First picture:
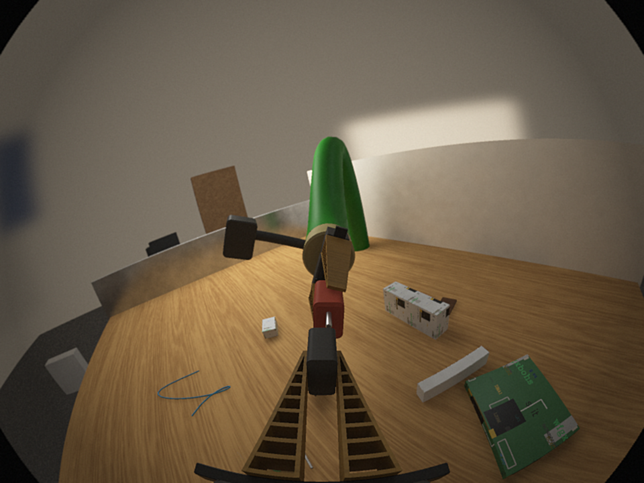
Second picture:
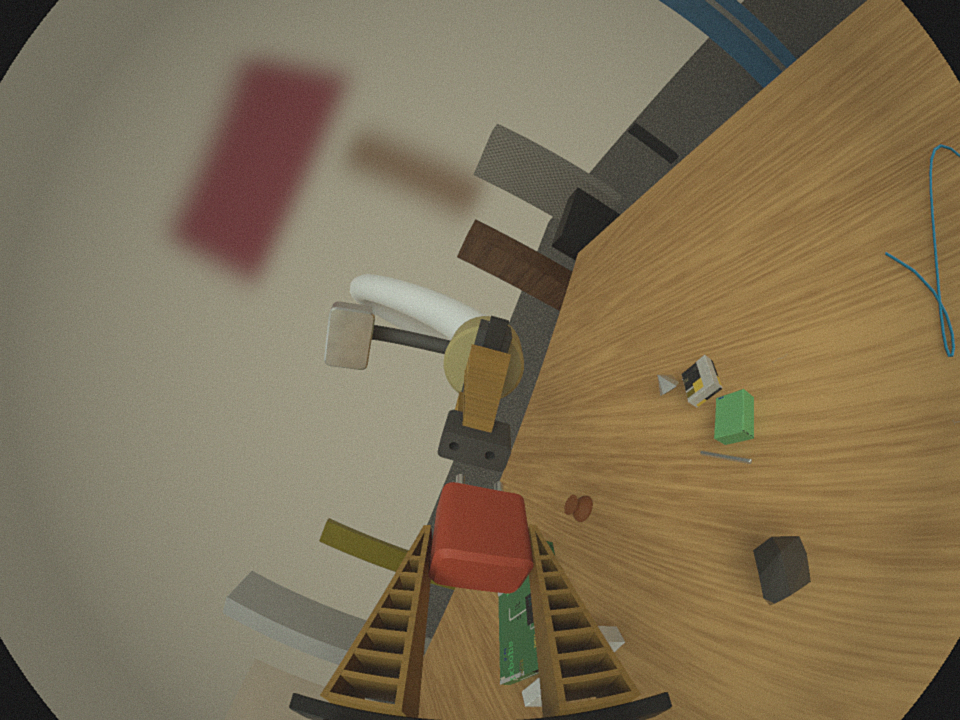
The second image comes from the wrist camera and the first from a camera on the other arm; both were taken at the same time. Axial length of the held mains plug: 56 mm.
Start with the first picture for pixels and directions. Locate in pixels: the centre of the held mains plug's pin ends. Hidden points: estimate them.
(328, 336)
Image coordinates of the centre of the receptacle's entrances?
(320, 346)
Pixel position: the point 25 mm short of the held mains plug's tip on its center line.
(328, 316)
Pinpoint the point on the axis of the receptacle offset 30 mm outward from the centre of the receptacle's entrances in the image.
(320, 317)
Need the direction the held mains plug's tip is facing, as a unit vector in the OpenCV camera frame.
[-0.02, 0.30, -0.95]
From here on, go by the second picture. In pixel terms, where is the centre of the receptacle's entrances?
(472, 451)
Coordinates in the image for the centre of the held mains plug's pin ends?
(479, 480)
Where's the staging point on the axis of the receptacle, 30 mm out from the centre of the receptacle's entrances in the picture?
(466, 488)
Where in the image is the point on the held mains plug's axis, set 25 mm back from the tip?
(479, 517)
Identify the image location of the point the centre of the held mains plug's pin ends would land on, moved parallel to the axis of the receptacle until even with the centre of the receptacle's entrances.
(481, 462)
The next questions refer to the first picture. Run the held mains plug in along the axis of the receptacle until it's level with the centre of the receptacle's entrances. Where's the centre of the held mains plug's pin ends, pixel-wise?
(329, 353)
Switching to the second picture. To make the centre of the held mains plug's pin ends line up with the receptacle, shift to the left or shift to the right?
Left
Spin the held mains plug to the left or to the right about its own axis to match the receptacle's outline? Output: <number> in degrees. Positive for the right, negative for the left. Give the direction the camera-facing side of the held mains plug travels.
0.0
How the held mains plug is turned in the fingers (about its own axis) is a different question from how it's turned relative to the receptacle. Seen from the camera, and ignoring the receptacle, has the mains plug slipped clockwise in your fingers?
Yes
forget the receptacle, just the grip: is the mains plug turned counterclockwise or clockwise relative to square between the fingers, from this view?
clockwise
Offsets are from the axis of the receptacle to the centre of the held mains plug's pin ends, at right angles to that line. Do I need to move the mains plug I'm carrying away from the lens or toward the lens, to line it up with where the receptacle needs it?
I need to move it toward the lens.
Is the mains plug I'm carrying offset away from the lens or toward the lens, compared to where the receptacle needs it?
It's offset away from the lens.
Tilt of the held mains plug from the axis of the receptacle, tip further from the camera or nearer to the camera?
Nearer
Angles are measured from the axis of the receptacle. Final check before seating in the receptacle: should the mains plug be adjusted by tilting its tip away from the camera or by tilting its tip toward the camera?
It should be adjusted by tilting its tip 1.7° away from the camera.
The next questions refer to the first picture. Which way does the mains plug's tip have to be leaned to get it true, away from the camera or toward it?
Away
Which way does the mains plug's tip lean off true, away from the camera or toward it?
Toward
